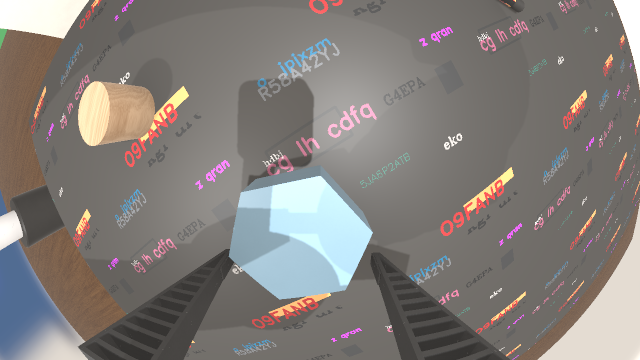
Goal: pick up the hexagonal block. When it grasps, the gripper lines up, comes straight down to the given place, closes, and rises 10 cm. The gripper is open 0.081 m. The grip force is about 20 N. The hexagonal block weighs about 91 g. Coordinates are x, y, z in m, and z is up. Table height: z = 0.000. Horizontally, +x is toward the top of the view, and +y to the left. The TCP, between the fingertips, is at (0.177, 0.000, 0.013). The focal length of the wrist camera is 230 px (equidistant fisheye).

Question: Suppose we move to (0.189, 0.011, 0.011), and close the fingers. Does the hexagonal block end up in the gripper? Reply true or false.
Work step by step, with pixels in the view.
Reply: Open fingertips: (214, 234) and (352, 239)
Their height above the table: 0.011 m
Way in: a finger hits the hexagonal block at (357, 259).
Answer: false
